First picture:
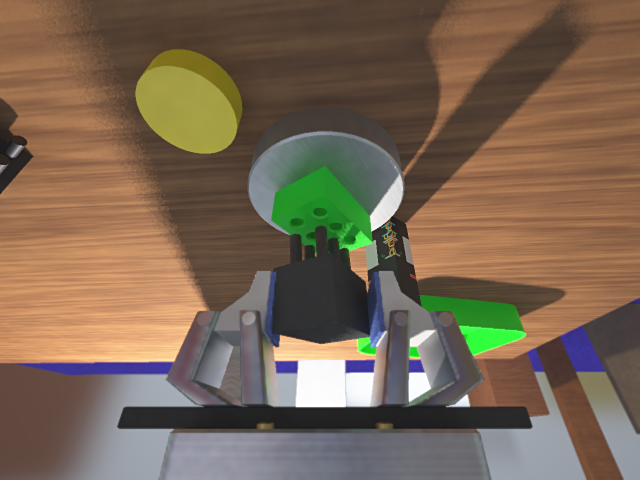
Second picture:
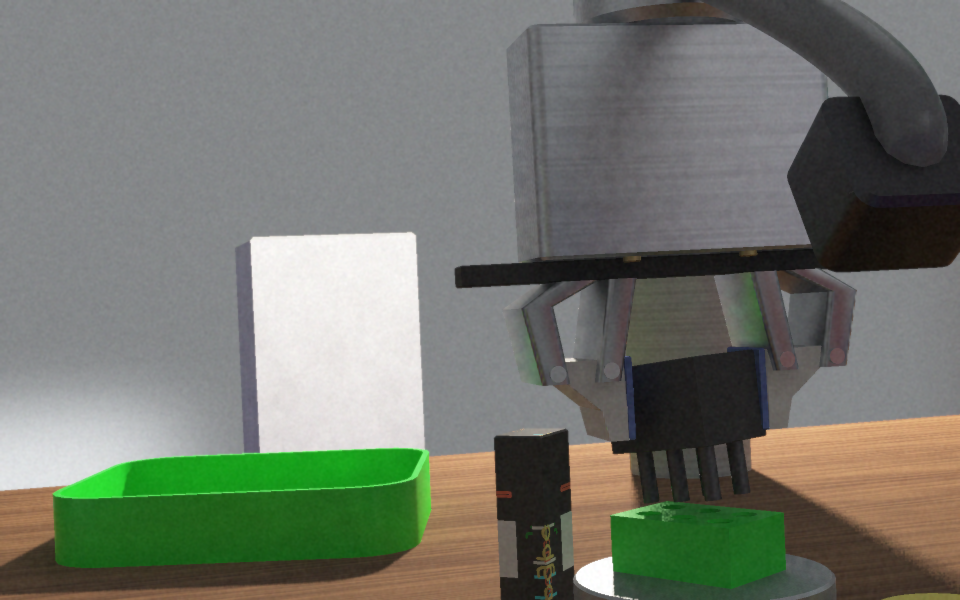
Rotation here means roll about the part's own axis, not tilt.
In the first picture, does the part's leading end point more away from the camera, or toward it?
Away
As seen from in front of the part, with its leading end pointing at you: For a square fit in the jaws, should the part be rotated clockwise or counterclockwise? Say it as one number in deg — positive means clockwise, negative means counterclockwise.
-26.5
